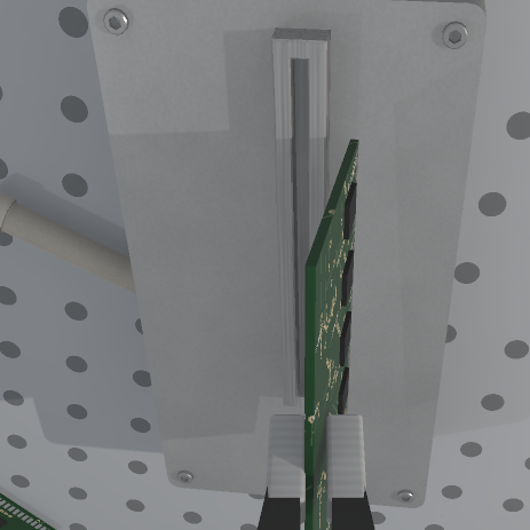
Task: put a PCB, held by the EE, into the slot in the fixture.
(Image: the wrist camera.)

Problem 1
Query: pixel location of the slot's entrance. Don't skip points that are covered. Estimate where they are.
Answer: [301, 254]
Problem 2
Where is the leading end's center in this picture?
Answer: [347, 320]
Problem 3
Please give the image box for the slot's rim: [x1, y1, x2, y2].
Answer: [290, 61, 309, 397]
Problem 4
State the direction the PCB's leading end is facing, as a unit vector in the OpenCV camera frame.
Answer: [0.16, -0.58, 0.80]
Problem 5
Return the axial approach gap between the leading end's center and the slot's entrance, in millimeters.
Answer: 5
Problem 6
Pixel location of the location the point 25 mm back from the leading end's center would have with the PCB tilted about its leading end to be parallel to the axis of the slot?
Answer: [336, 396]
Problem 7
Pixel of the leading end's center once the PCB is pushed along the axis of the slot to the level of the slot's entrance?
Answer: [349, 307]
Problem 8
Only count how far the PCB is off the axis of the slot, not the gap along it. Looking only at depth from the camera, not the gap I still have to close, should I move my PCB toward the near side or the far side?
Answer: Toward the near side.
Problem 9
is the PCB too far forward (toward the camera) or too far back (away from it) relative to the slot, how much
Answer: too far back, 12 mm
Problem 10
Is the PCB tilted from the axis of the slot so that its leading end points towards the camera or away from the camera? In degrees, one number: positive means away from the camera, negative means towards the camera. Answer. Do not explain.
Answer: 5
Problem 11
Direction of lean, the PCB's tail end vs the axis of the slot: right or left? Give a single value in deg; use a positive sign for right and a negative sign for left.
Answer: -3
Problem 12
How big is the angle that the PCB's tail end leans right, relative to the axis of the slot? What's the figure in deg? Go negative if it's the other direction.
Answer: -3
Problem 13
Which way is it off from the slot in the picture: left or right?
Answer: Right
